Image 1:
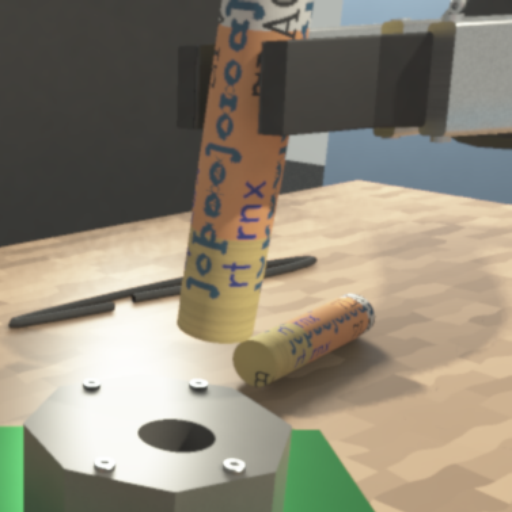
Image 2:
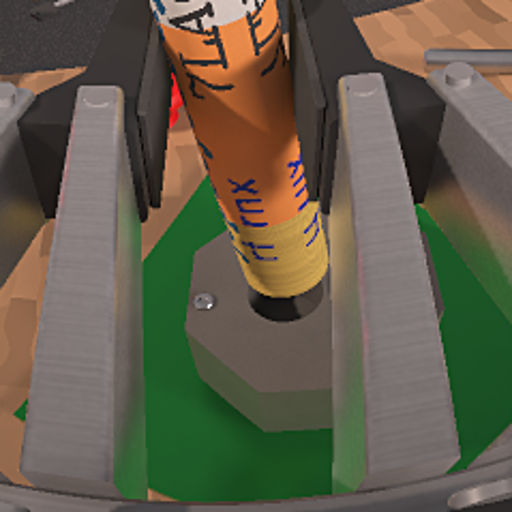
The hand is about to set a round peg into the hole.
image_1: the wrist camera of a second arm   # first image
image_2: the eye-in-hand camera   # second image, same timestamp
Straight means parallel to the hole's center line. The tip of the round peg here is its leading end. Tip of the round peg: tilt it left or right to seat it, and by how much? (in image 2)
Left by 7°
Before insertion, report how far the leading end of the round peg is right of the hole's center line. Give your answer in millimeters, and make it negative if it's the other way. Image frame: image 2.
+0.6
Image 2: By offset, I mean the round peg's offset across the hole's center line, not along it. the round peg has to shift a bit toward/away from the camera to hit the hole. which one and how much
away, 11.3 mm
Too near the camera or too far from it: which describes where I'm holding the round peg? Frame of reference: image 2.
Too near the camera.
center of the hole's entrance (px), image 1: (176, 435)
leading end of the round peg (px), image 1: (214, 327)
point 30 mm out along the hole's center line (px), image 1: (181, 343)
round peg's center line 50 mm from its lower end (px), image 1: (241, 163)
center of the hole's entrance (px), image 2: (285, 292)
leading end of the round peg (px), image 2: (286, 263)
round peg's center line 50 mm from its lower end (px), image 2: (250, 137)
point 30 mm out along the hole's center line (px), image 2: (282, 238)
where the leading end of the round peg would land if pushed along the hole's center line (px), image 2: (288, 321)
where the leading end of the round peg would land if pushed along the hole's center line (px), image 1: (207, 428)
